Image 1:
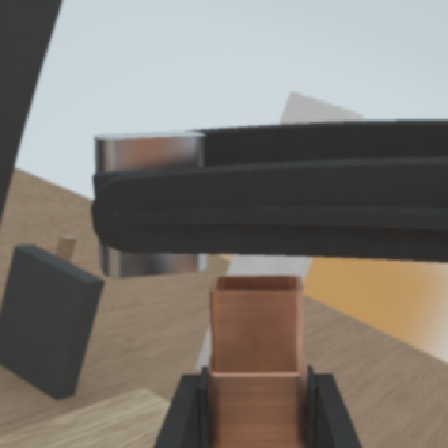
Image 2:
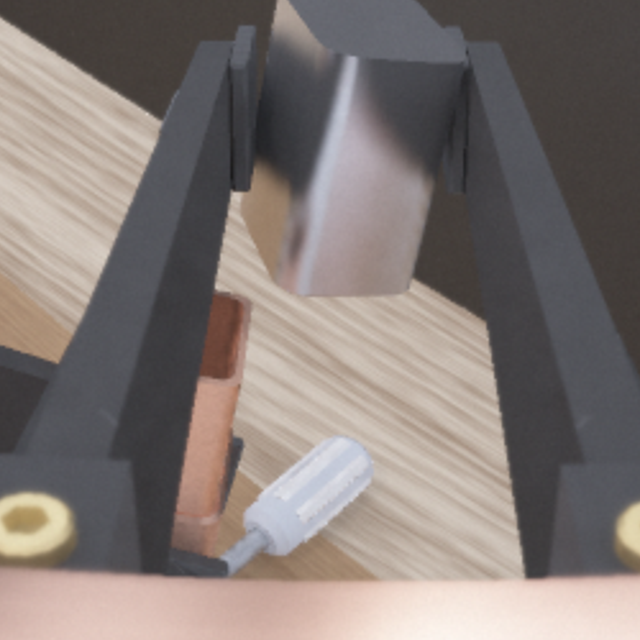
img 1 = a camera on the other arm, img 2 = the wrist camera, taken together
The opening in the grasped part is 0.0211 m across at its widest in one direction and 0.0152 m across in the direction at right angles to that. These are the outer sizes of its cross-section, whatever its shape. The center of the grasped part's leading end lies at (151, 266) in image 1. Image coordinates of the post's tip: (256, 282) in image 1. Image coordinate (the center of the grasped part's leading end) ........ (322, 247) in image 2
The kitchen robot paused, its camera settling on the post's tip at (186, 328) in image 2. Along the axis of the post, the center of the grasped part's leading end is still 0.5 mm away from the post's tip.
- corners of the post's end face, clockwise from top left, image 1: (212, 275), (300, 274), (304, 291), (208, 291)
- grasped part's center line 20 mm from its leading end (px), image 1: (149, 184)
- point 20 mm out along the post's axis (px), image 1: (256, 192)
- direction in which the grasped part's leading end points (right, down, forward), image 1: [-0.01, 0.92, 0.40]
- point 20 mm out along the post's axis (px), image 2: (216, 172)
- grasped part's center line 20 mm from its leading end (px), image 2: (351, 108)
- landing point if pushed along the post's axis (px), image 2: (321, 250)
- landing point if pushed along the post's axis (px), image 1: (151, 268)
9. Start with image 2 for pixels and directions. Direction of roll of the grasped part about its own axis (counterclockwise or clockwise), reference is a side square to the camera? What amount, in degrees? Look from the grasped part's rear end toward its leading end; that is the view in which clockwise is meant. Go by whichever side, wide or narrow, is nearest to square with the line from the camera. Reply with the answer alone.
counterclockwise, 23°
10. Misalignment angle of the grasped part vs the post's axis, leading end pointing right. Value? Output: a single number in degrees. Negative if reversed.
1
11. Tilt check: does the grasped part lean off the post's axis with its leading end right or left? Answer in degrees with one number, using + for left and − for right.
-1
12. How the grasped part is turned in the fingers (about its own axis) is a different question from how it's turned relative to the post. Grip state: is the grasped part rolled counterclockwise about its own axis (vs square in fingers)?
yes
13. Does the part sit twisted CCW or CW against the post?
It sits twisted 18° CCW.
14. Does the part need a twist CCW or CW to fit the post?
It needs an 18° twist CW.
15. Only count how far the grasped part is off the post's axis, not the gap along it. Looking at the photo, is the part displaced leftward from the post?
No
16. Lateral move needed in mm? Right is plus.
-14.0 mm
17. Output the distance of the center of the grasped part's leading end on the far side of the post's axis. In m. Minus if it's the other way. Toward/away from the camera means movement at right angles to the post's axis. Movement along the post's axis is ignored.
0.0259
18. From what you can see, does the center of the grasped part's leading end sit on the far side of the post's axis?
yes
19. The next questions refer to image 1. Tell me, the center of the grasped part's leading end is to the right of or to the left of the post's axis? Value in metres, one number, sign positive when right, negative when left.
-0.0240
